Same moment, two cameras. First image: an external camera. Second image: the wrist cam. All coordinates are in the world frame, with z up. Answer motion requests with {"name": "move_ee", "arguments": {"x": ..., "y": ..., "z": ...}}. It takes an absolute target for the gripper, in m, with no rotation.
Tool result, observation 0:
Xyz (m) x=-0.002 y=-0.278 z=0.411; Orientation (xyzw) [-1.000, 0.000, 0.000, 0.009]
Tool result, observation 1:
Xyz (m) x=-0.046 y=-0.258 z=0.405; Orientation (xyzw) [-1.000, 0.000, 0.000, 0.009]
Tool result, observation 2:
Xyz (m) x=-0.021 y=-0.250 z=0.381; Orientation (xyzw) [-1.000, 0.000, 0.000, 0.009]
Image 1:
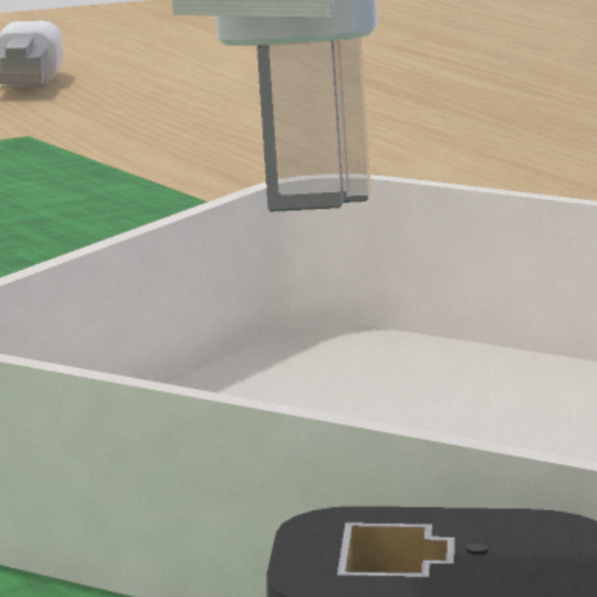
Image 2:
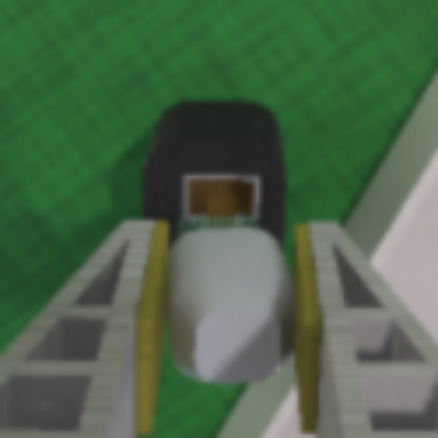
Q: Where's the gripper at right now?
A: x=-0.021 y=-0.250 z=0.381

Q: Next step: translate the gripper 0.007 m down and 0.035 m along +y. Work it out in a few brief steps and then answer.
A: Now at x=-0.021 y=-0.250 z=0.381
Move by x=0.000 y=0.035 z=-0.007
x: -0.021 + 0.000 = -0.021
y: -0.250 + 0.035 = -0.215
z: 0.381 - 0.007 = 0.374
Answer: {"name": "move_ee", "arguments": {"x": -0.021, "y": -0.215, "z": 0.374}}
